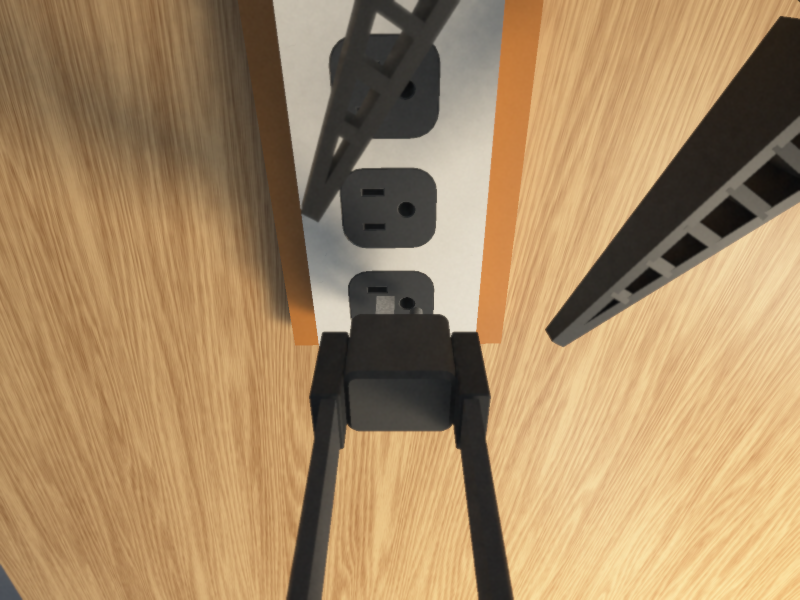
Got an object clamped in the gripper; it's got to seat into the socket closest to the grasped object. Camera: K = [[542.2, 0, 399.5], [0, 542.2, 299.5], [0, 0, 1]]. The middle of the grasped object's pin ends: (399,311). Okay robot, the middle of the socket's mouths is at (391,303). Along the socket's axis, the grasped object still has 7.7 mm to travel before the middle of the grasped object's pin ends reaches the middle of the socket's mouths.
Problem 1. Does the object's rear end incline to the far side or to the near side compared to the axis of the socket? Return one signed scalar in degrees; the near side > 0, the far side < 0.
3

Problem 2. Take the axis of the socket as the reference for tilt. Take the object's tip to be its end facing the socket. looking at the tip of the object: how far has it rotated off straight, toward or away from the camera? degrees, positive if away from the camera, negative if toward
+3°

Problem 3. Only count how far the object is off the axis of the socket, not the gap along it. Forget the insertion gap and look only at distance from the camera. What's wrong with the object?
Too close to the camera.

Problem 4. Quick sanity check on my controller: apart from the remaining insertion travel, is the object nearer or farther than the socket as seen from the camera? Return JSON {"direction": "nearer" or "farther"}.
{"direction": "nearer"}
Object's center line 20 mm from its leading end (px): (399,345)
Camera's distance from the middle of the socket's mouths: 20.5 cm
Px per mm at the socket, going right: 2.6
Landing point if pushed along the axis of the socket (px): (400,299)
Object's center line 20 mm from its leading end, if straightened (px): (399,347)
